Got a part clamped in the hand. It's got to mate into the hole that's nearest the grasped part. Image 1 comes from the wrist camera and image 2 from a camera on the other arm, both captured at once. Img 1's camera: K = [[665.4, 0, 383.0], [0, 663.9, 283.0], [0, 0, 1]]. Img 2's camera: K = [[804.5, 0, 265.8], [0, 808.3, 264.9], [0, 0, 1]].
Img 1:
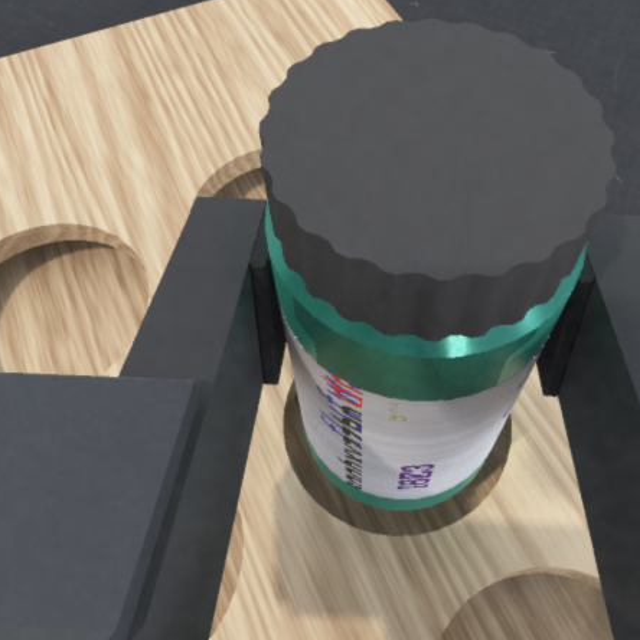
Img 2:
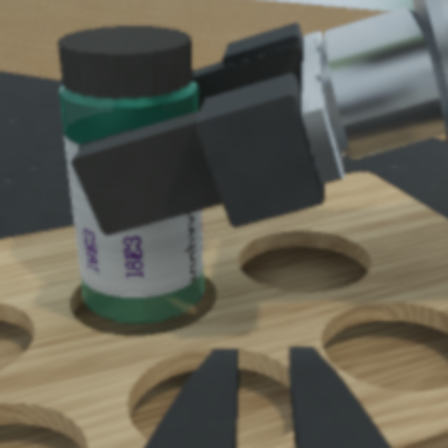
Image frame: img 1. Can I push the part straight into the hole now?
Yes. It's lined up and straight, so slide it straight in.

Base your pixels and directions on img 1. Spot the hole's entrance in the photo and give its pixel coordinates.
(397, 417)

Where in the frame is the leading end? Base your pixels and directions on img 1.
(398, 417)

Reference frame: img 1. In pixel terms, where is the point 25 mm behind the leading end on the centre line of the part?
(405, 366)

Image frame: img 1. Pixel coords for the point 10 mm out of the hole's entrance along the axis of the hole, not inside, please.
(400, 398)

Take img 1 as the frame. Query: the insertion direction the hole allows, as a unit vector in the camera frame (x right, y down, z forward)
[-0.03, 0.53, 0.85]

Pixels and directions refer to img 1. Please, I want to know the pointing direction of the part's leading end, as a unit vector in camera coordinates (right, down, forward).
[-0.03, 0.53, 0.85]

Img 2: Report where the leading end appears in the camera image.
(144, 295)

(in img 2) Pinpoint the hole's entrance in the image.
(144, 296)

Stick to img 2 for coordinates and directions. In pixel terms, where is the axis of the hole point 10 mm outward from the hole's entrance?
(142, 269)

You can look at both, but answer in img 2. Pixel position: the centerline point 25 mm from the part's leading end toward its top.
(139, 226)

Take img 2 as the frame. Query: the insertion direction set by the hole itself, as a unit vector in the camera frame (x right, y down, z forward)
[0.00, 0.88, 0.47]

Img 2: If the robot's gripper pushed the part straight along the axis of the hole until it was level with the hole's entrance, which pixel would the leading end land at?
(144, 296)

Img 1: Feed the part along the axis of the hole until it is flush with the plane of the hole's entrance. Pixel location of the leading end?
(398, 417)

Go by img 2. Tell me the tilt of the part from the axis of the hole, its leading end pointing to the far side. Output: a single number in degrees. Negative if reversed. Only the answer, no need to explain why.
0

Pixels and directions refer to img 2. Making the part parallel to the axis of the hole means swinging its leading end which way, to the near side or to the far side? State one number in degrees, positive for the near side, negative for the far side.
0
